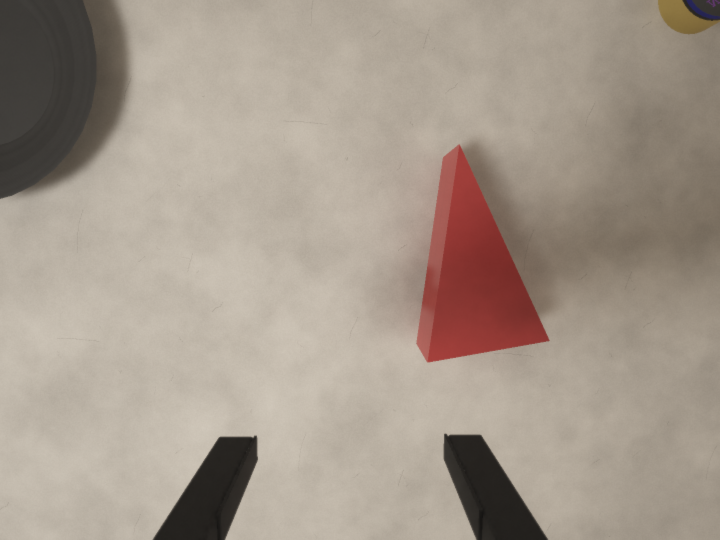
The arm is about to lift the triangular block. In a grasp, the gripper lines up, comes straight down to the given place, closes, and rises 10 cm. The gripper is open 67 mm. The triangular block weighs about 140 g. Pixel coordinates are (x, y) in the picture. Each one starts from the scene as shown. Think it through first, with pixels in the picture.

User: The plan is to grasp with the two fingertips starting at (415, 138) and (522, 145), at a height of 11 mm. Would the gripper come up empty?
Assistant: Way in: clear.
Between the pads: nothing. They close 3 mm to the side of it.
Answer: Yes.

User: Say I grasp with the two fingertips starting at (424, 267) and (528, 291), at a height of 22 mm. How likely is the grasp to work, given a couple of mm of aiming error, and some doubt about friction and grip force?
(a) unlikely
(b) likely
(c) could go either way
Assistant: Way in: clear.
The fingers overlap it by 15 mm from their tips.
Width at the pads: 55 mm
Once gripped, the pads press on it about 15° from head-on.
Weight: about 140 g
Center of mass: (469, 281), 3 mm horizontally from the middle of where it's gripped
The pads can hold that.
Answer: b

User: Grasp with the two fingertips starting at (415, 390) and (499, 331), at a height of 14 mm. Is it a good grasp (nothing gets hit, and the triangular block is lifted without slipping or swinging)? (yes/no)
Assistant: Way in: a finger hits the triangular block at (529, 323).
Answer: no

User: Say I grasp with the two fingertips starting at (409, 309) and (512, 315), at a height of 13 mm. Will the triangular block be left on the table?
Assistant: Way in: a finger hits the triangular block at (545, 331).
Answer: Yes.

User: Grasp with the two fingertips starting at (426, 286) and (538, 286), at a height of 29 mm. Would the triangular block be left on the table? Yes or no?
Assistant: Way in: clear.
The fingers overlap it by 8 mm from their tips.
Width at the pads: 53 mm
Once gripped, the pads press on it about 15° from head-on.
Weight: about 140 g
Center of mass: (469, 281), 2 mm horizontally from the middle of where it's gripped
The pads can hold that.
Answer: No

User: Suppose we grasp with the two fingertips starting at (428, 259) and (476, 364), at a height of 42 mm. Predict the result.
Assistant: Way in: clear.
Between the pads: nothing. They close 5 mm short of it.
Answer: The fingers miss it, and close on air.
